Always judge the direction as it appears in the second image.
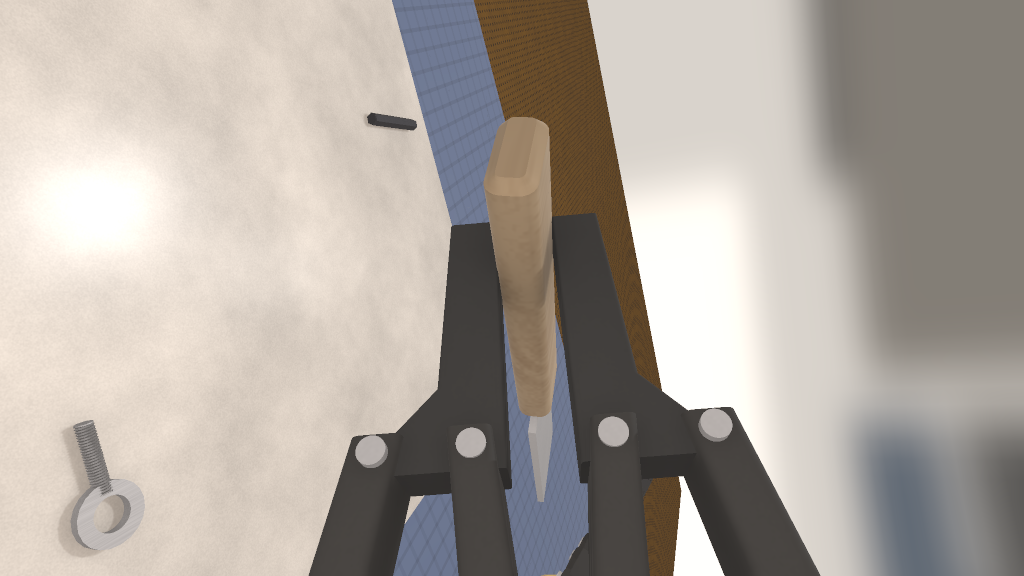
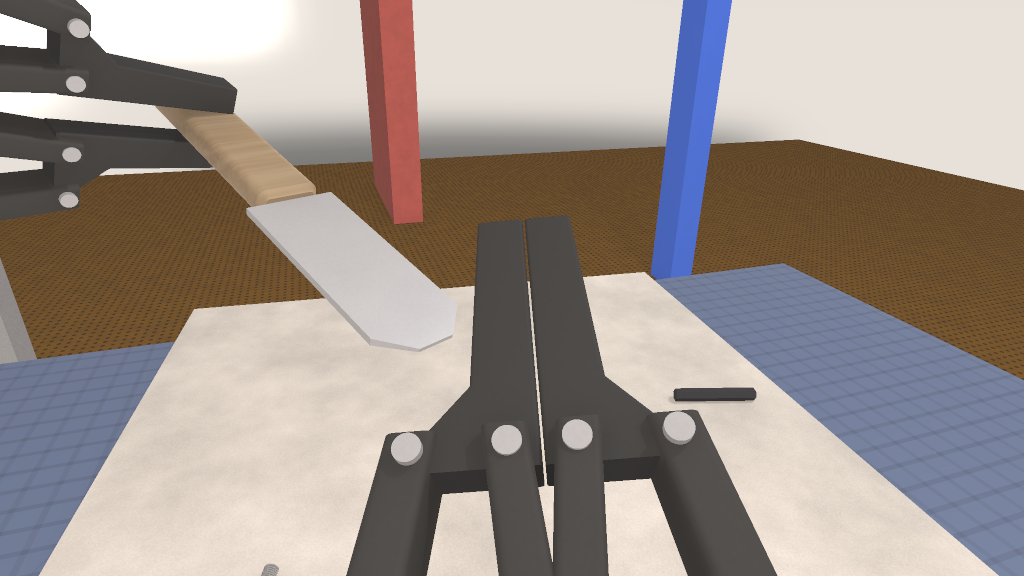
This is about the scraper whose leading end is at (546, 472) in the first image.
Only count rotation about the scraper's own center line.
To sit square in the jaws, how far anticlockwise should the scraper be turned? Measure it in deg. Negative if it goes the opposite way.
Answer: -12
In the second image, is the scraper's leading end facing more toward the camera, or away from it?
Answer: Toward
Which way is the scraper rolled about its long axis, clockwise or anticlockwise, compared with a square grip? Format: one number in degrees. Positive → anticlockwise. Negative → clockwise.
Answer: 12
